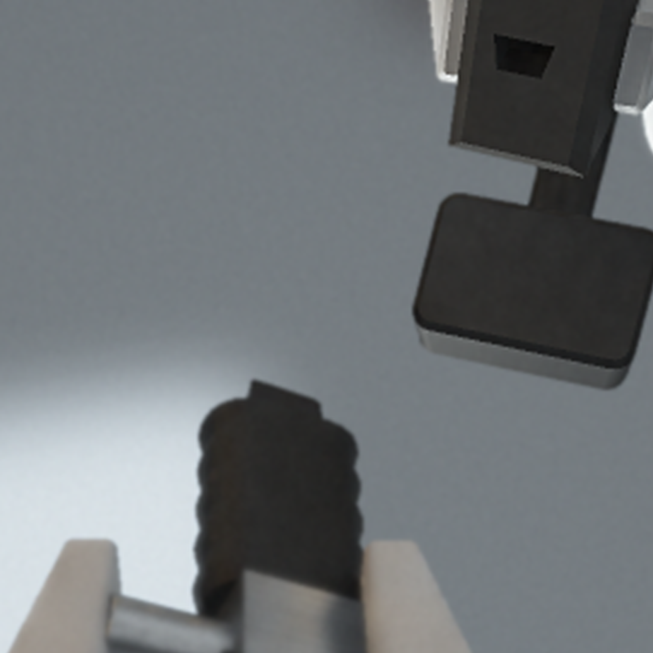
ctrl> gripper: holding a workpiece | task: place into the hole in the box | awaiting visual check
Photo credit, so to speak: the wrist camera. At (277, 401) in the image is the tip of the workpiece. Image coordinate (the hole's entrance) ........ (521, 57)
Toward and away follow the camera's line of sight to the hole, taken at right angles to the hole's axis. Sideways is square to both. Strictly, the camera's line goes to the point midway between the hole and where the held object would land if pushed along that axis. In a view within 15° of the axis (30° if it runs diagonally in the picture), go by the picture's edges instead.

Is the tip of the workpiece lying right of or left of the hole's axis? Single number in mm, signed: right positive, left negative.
-2.8
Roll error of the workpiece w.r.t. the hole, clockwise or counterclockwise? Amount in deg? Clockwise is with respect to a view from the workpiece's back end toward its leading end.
Clockwise, 21.8 deg
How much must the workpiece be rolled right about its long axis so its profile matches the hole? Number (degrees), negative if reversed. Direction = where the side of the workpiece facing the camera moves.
-21.8
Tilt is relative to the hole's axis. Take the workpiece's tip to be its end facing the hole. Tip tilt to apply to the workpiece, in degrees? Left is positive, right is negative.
-21.2°
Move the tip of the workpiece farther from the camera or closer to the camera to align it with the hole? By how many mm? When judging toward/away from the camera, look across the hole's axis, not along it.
Closer, 2.5 mm
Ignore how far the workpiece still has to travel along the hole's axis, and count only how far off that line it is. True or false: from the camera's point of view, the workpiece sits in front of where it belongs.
False
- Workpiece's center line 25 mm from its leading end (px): (281, 623)
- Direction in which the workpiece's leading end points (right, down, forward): [0.00, -0.77, 0.64]
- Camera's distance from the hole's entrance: 16.7 cm
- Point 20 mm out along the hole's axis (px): (470, 143)
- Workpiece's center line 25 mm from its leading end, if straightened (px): (152, 602)
